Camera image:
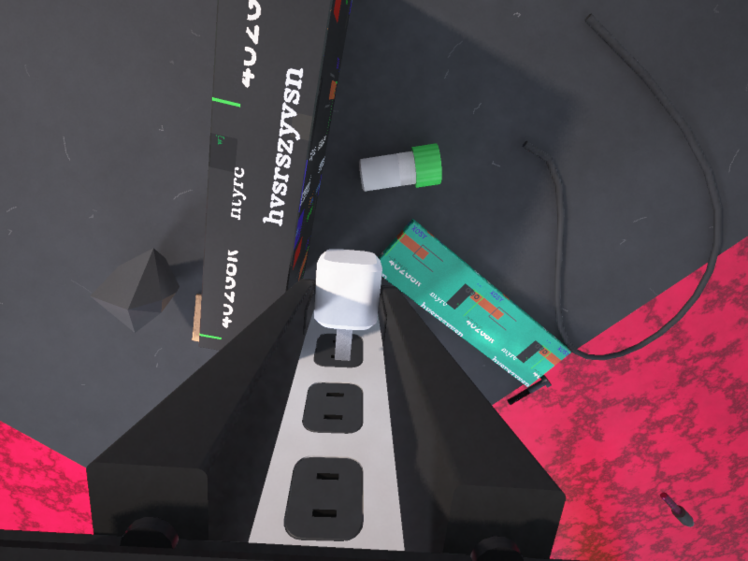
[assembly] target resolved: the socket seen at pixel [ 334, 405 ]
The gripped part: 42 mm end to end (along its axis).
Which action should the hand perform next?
Tilt the gripped part's back end 3° left and 10° toward the camera, pivoting on its tip. Move the gripped part 2.9 mm left and 17.9 mm toward the camera. Then push it straight in.
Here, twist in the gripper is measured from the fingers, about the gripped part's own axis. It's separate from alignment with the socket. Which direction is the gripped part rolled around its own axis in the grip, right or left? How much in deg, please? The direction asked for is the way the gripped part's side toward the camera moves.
0°
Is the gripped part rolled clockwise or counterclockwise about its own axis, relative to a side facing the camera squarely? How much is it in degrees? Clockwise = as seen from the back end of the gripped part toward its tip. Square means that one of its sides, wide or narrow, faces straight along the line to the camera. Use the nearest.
0°
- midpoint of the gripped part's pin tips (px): (342, 353)
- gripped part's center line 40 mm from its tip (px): (350, 261)
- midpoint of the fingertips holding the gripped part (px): (347, 292)
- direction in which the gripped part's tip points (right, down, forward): [-0.09, 0.96, 0.27]
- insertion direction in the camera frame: [-0.05, 0.90, 0.43]
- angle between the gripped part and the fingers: 90°
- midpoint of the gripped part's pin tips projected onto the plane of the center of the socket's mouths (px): (341, 377)
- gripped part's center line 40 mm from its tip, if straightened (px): (345, 267)
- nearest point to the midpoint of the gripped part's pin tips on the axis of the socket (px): (334, 380)
